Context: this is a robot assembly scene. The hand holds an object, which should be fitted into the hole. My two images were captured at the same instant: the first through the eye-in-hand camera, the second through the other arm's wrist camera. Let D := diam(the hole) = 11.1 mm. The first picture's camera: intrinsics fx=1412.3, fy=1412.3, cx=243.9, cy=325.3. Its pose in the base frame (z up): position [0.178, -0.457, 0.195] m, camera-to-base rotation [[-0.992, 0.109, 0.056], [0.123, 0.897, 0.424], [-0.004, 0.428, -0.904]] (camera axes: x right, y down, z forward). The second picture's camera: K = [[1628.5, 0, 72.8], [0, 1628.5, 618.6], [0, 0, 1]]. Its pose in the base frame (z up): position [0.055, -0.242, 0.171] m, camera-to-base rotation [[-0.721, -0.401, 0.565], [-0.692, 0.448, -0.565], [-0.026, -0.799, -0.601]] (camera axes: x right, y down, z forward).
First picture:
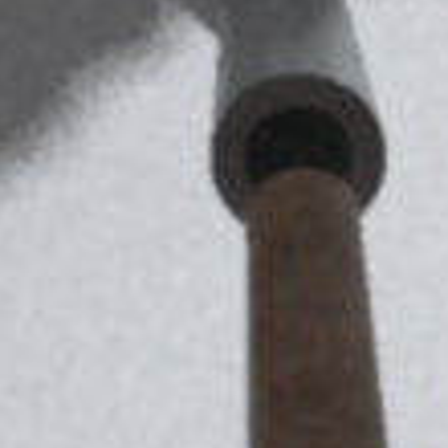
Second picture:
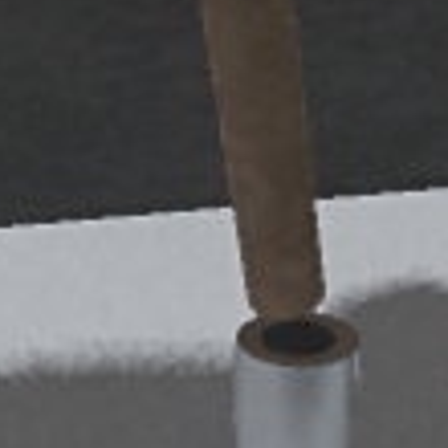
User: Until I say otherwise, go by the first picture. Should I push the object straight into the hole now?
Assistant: Not yet. Swing the object's rear end 14° closer to the camera, pivoting on its tip. Move the object 3 mm closer to the camera. Then push it straight in.
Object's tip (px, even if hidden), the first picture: (302, 213)
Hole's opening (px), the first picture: (298, 160)
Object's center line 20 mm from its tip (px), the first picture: (311, 349)
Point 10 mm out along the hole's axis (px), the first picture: (301, 195)
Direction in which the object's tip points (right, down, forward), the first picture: [-0.01, -0.63, 0.78]
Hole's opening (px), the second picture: (297, 338)
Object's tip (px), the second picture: (286, 300)
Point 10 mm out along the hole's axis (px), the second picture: (301, 272)
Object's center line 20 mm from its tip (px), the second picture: (269, 174)
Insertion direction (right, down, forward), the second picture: [0.03, 0.80, 0.60]
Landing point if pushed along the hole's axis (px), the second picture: (284, 345)
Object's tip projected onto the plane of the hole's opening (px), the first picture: (299, 188)
